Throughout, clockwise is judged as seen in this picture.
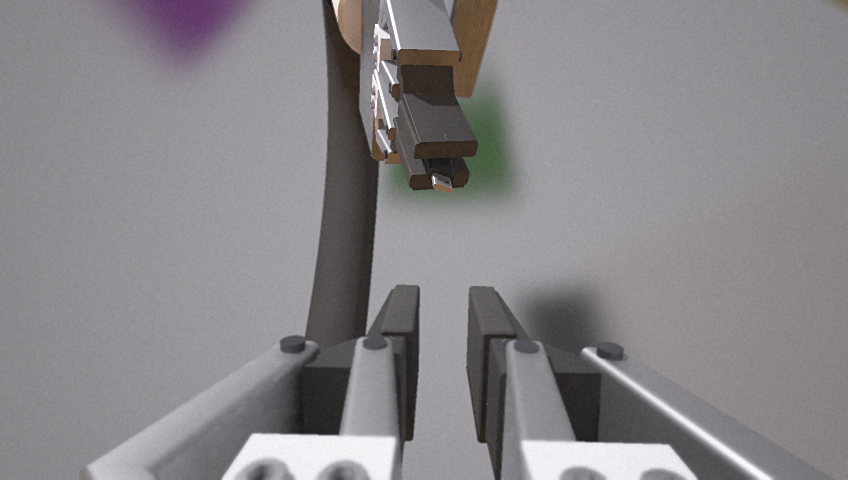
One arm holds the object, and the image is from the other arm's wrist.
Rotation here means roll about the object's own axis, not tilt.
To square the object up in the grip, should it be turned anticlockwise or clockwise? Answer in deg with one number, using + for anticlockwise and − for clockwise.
+18
